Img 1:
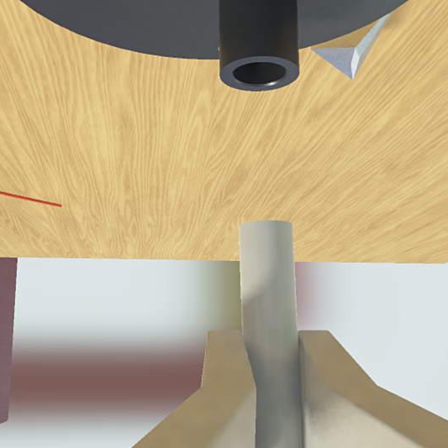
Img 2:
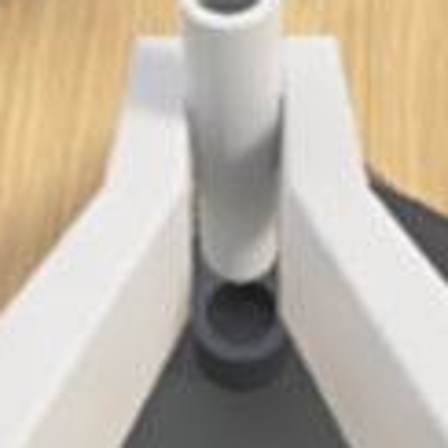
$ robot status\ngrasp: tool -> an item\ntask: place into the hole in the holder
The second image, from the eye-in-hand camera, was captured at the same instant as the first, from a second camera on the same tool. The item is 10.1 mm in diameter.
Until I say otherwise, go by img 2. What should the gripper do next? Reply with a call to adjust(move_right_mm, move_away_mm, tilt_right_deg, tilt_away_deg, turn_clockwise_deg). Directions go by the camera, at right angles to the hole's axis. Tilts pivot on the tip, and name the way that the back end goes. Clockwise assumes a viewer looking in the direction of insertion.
adjust(0.4, 0.8, 1, -1, 0)
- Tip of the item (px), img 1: (265, 225)
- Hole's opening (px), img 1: (259, 74)
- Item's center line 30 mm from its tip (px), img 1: (272, 389)
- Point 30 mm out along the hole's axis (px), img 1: (262, 221)
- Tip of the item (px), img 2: (239, 245)
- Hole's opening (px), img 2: (242, 310)
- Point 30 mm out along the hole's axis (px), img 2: (242, 241)
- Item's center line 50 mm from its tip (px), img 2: (231, 65)
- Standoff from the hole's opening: 31.0 mm
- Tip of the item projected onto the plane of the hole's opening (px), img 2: (239, 315)
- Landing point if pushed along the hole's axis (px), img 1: (262, 73)
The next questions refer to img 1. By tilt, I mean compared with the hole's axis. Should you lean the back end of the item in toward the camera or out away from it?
toward
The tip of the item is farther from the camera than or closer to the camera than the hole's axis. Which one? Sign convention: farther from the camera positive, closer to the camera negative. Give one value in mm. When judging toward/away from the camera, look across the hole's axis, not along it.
-0.8
